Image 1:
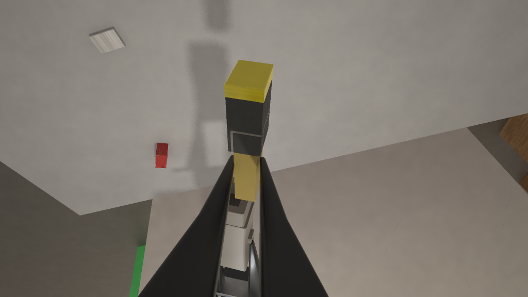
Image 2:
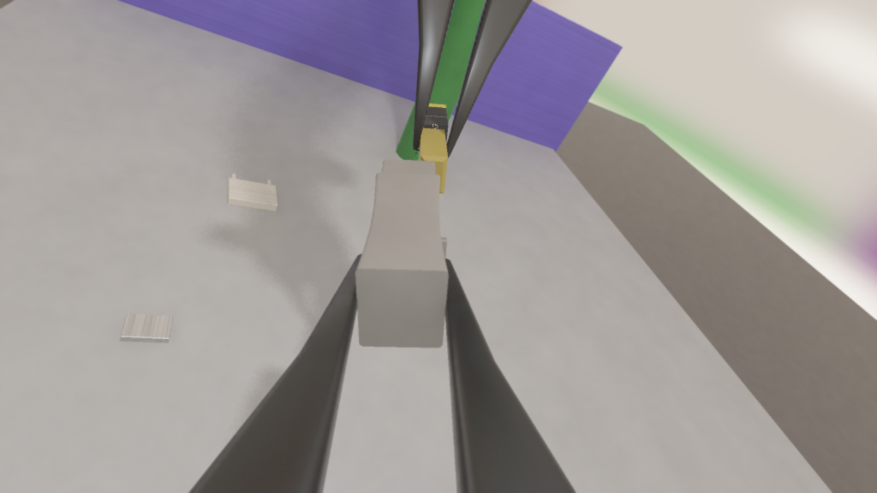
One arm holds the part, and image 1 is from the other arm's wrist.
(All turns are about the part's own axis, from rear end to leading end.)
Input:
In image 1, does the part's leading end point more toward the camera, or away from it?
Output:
toward
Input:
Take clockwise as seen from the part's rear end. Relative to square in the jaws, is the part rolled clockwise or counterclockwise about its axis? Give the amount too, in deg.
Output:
counterclockwise, 2 degrees
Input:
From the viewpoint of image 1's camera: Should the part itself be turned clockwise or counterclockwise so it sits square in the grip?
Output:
counterclockwise
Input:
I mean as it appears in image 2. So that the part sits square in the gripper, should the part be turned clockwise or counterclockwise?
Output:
clockwise
